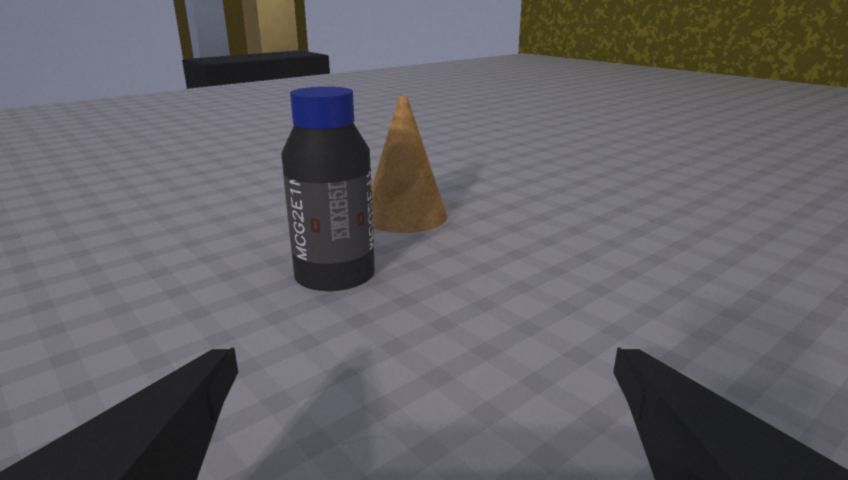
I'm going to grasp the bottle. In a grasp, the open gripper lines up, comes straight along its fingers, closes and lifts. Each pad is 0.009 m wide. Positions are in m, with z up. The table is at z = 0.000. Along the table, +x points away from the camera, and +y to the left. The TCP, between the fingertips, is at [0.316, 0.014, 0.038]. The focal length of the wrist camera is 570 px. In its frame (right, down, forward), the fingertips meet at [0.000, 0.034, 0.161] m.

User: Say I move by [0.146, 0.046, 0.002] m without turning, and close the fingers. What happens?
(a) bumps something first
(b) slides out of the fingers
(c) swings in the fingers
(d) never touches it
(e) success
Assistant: e

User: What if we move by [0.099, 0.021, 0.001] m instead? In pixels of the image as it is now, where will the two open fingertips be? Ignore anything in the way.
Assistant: [255, 224] and [497, 224]

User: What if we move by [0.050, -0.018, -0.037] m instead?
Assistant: [335, 359] and [609, 360]
